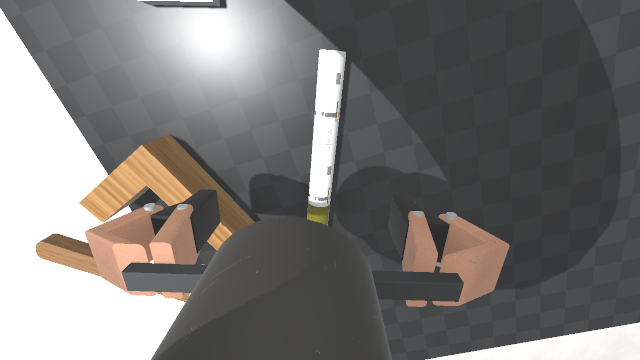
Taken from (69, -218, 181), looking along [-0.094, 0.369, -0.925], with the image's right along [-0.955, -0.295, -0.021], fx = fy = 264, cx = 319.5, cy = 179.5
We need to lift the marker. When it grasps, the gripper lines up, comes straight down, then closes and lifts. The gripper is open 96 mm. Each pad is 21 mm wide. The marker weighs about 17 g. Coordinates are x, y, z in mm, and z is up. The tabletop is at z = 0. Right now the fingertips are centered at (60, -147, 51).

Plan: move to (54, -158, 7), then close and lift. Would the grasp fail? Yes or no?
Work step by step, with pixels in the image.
Open fingertips: (253, 165) and (390, 169)
Their height above the table: 7 mm
Way in: clear.
The fingers overlap it by 9 mm from their tips.
Width at the pads: 16 mm
Once gripped, the pads press on it head-on.
Weight: about 17 g
Center of mass: (322, 163), 4 mm horizontally from the middle of where it's gripped
The pads can hold that.
Answer: No
